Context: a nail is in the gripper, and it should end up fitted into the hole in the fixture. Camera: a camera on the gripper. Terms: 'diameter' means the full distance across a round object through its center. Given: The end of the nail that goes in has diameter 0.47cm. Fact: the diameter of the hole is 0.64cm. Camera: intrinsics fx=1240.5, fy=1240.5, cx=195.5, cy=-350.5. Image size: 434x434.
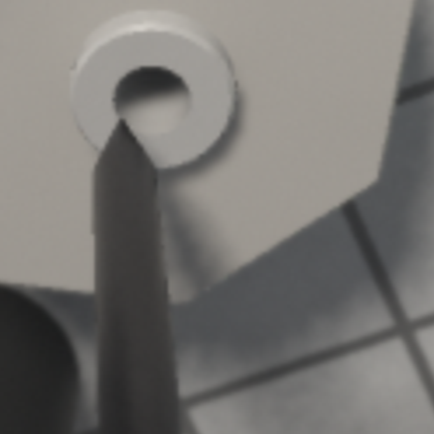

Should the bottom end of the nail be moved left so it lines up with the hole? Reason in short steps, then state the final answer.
Tip at (121, 123), hole at (152, 100)
Gap along the axis ≈ 2.5 mm
Pushed straight in, it lands at (123, 104)
Its miss has a component of 28.2 px left
Scale that way ≈ 12.34 px/mm
Offset = 28.2 / 12.34 = 2.3 mm
So: no
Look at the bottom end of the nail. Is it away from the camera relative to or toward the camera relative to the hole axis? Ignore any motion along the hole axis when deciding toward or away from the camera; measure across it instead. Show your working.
Tip at (121, 123), hole at (152, 100)
Gap along the axis ≈ 2.5 mm
Pushed straight in, it lands at (123, 104)
Its miss has a component of 6.6 px away from the camera
Scale that way ≈ 10.84 px/mm
Offset = 6.6 / 10.84 = 0.6 mm
So: away
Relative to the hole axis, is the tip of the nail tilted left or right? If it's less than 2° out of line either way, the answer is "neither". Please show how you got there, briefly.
Tip at (121, 123)
20 mm back along its center line: (131, 296)
If it were straight, that would be at (98, 317)
The difference has a component of 31.2 px right
At about 15.77 px/mm, that's 31.2 / 15.77 = 2.0 mm
Its rear end leans asin(2.0 / 20) = 6° that way, so its tip points left
So: left
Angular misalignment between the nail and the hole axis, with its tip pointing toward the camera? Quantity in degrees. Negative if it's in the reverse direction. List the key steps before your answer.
If it were straight, the nail would be seen about 35° from end-on
It's seen about 31° from end-on
Its rear end leans 35 - 31 = 4° toward the camera, so its tip points away from the camera
So: -4
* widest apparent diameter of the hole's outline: 78 px
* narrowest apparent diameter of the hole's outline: 68 px
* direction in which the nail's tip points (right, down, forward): [-0.09, -0.18, 0.98]
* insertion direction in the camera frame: [0.01, -0.25, 0.97]
